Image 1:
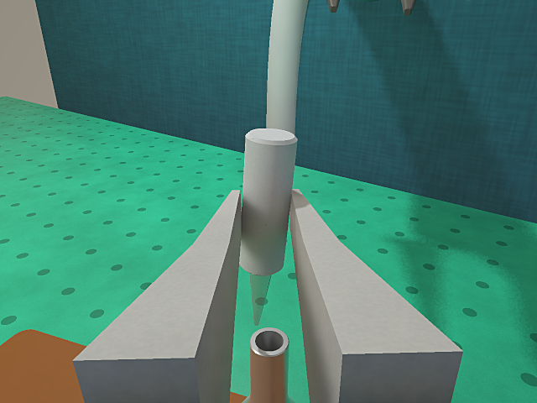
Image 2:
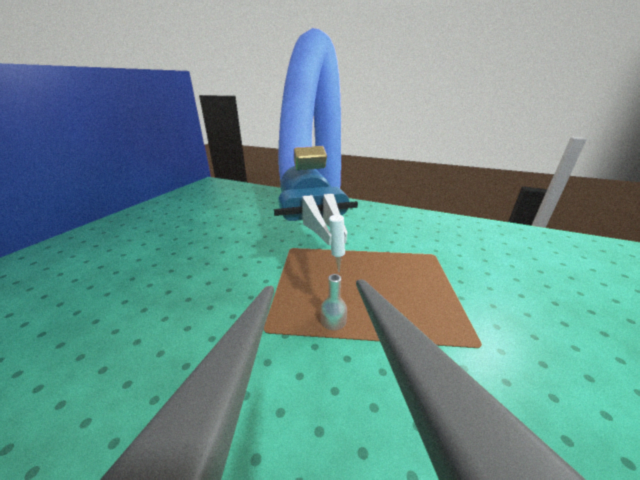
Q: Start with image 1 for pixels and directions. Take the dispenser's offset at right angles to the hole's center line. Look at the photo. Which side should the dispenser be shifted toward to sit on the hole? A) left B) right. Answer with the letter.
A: B
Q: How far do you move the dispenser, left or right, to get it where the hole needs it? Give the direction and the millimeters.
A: 4.9 mm right
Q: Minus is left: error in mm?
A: -4.9 mm
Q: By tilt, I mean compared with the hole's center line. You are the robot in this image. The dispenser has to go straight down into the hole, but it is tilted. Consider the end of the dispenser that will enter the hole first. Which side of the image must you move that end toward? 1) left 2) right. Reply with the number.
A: 2
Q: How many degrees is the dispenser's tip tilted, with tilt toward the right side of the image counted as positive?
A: -4°
